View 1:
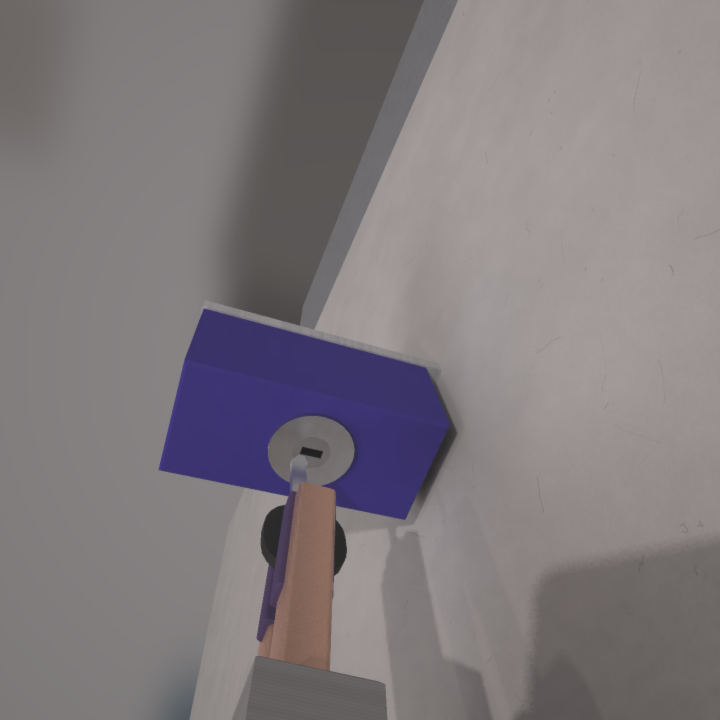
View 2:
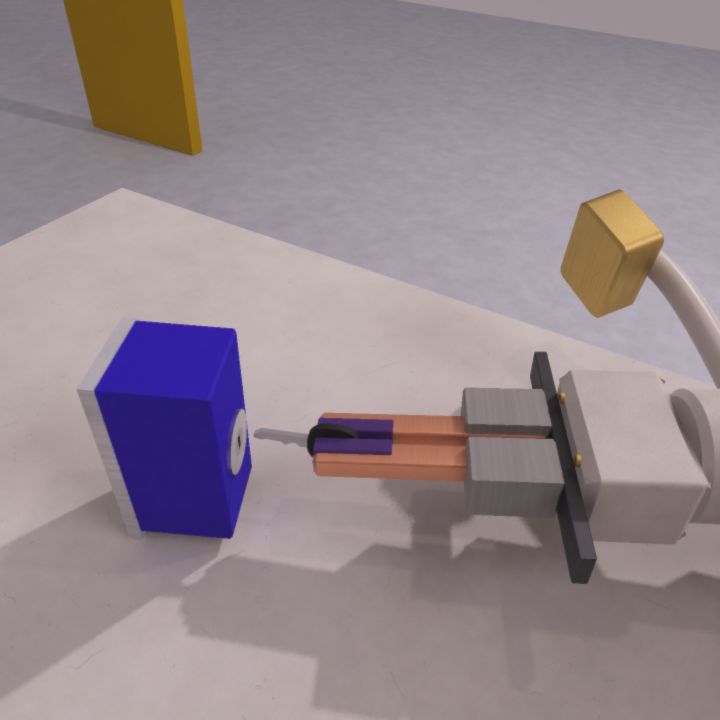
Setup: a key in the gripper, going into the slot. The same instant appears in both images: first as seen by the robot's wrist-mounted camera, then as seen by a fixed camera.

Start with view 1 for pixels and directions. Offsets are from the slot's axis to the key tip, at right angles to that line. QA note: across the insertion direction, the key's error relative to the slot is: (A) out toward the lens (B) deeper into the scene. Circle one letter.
A
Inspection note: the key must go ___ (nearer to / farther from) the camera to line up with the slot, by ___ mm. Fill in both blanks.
Farther from, 2.7 mm
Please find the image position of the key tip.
(300, 458)
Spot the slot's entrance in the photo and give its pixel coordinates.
(311, 452)
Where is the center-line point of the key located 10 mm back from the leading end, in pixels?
(301, 479)
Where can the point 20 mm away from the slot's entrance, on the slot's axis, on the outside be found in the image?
(312, 492)
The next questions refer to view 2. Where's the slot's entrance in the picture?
(239, 441)
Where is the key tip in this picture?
(254, 433)
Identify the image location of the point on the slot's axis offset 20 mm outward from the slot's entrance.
(285, 445)
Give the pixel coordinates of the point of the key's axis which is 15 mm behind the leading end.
(288, 438)
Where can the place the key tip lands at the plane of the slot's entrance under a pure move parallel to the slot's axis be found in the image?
(239, 432)
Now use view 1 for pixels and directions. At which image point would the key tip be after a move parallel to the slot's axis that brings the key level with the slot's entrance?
(300, 445)
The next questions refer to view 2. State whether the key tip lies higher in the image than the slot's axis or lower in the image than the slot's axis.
Higher
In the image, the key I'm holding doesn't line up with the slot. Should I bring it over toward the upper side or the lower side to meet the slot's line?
lower
